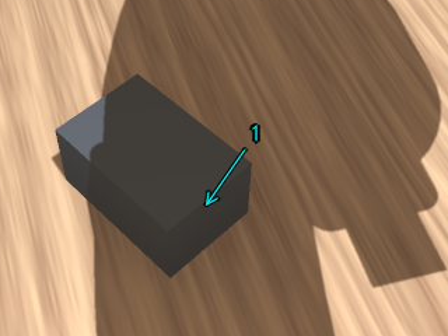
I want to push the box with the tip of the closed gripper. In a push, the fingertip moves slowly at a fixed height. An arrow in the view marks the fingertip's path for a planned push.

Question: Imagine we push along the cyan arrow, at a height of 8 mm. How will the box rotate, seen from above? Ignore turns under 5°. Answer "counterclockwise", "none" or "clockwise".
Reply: clockwise
